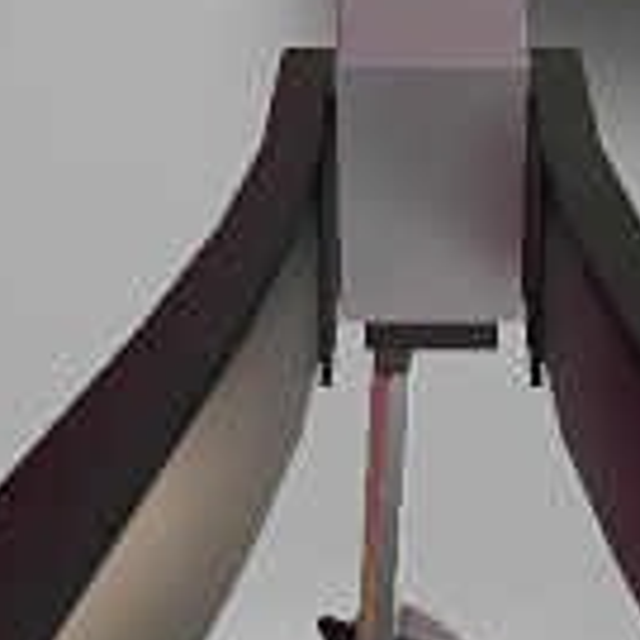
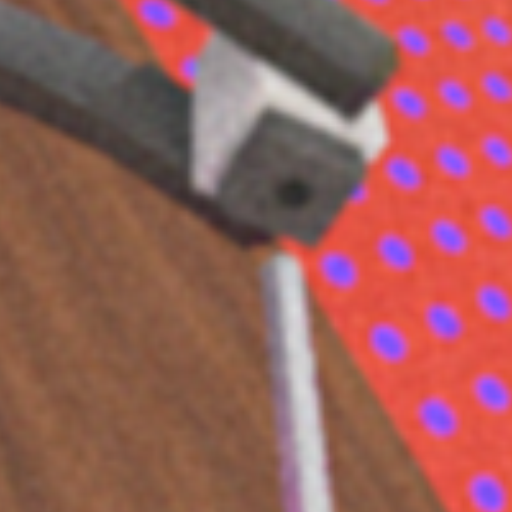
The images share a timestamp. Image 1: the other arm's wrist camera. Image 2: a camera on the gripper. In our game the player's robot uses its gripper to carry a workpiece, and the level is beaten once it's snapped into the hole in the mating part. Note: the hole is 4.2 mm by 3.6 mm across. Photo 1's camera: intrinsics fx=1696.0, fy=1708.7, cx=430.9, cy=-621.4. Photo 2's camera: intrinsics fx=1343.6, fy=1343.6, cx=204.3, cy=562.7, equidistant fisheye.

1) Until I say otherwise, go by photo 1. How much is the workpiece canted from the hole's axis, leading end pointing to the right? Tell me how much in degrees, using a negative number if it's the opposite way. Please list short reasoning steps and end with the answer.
Leading end at (393, 358)
30 mm back along its center line: (381, 565)
If it were straight, that would be at (397, 585)
The difference has a component of 16.1 px to the left
At about 11.24 px/mm, that's 16.1 / 11.24 = 1.4 mm
Its tail end leans asin(1.4 / 30) = 3° that way, so its leading end points to the right
Answer: +3
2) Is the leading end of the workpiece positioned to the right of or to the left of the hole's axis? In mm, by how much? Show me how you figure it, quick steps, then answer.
Leading end at (393, 358), hole at (431, 289)
Gap along the axis ≈ 7.9 mm
Pushed straight in, it lands at (392, 290)
Its miss has a component of 38.5 px to the left
Scale that way ≈ 12.62 px/mm
Offset = 38.5 / 12.62 = 3.1 mm
Answer: left, 3.1 mm
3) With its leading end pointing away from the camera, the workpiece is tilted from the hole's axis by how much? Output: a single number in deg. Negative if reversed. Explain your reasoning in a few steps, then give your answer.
Leading end at (393, 358)
30 mm back along its center line: (381, 565)
If it were straight, that would be at (397, 585)
The difference has a component of 20.3 px further from the camera
At about 11.94 px/mm, that's 20.3 / 11.94 = 1.7 mm
Its tail end leans asin(1.7 / 30) = 3° that way, so its leading end points nearer to the camera
Answer: -3
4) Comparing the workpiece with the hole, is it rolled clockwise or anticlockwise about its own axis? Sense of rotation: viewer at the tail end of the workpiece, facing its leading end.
anticlockwise
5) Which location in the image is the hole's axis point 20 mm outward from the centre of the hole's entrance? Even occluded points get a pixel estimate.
(431, 453)
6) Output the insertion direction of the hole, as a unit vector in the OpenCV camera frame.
[0.00, -0.91, -0.42]
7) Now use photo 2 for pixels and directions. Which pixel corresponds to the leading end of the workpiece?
(280, 268)
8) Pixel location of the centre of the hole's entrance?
(293, 195)
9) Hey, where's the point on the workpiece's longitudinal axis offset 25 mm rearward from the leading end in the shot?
(305, 482)
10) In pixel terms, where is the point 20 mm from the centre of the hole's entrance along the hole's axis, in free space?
(308, 332)
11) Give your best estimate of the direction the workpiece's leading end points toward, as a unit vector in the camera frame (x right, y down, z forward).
[-0.04, -0.81, 0.59]
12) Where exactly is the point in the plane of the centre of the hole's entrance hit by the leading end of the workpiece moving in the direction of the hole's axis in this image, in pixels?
(276, 218)
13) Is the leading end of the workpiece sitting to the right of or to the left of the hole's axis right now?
left
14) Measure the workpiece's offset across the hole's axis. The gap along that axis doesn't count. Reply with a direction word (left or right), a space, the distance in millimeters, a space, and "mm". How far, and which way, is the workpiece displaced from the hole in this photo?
left 1.8 mm
